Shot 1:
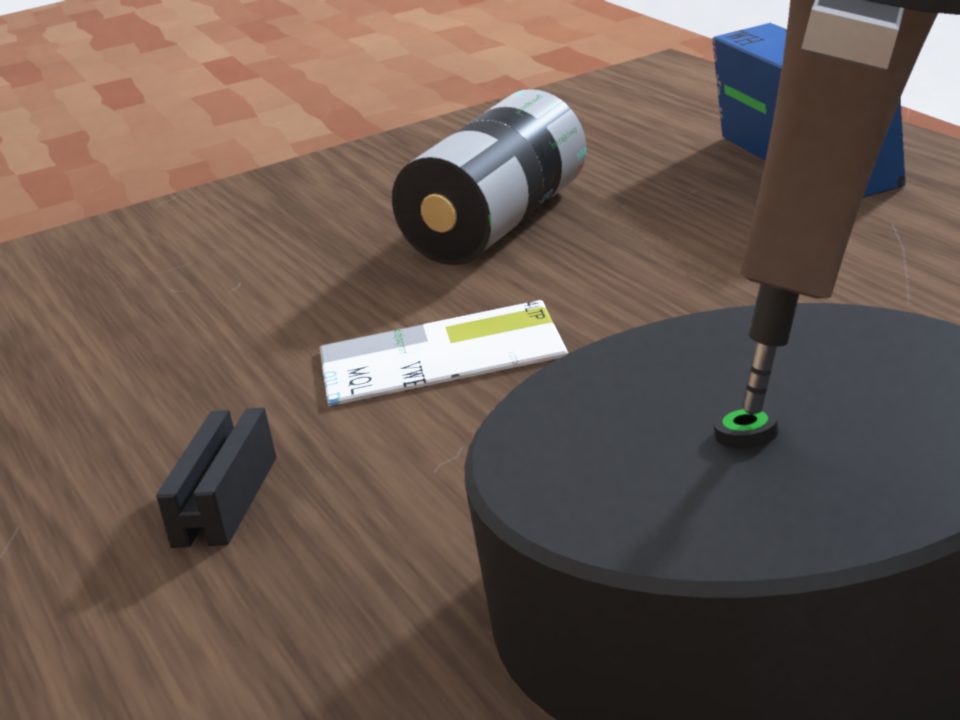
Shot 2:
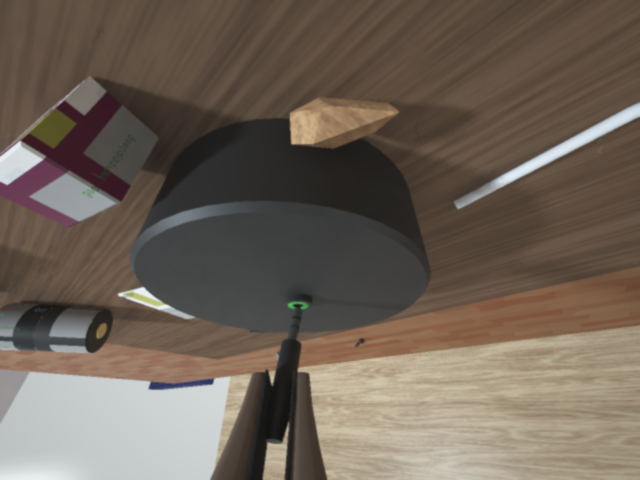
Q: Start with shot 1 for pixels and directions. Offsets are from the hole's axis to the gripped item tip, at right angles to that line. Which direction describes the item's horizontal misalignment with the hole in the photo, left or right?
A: Right
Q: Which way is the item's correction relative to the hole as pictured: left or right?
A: Left
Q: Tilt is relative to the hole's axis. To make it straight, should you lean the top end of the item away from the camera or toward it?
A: toward
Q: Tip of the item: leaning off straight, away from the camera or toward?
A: Toward
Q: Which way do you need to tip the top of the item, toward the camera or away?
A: toward
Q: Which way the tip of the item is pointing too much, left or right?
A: It points too much to the left.
